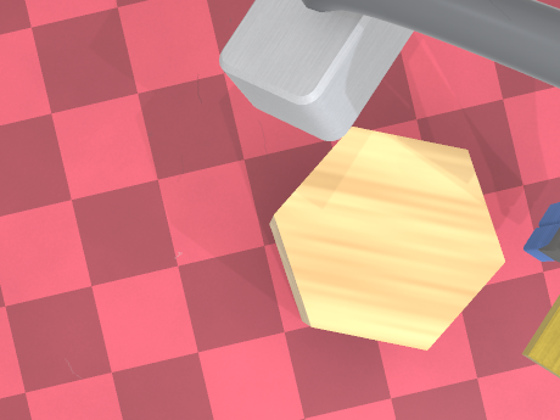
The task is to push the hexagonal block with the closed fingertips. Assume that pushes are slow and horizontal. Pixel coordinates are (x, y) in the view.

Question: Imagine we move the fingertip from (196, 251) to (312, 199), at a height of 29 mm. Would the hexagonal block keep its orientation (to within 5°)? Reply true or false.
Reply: false
